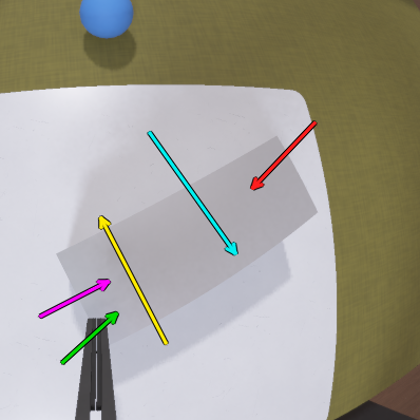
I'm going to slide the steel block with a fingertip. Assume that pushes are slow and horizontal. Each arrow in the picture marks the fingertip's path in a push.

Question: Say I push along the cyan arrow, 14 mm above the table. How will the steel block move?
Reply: It slides, and turns clockwise by about 40° (seen from above).
